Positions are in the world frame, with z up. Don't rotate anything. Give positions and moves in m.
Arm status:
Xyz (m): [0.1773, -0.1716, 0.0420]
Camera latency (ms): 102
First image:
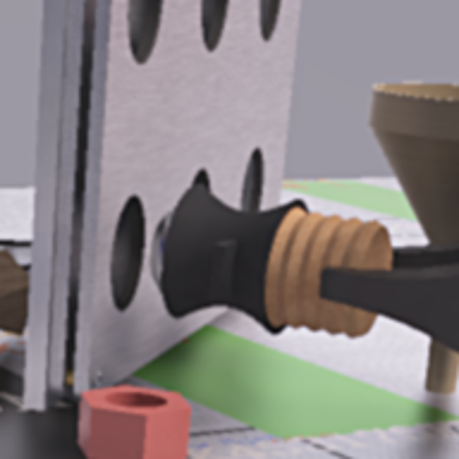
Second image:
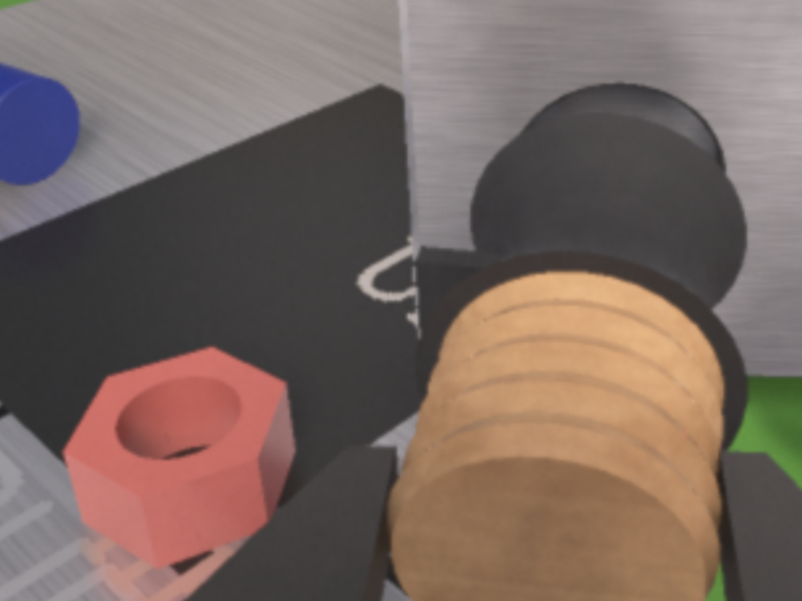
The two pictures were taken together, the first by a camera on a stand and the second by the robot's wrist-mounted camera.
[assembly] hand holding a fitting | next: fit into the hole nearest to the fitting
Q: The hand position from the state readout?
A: [0.1773, -0.1716, 0.0420]

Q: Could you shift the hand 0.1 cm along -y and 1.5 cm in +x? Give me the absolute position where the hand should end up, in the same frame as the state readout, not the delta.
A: [0.1923, -0.1726, 0.0420]
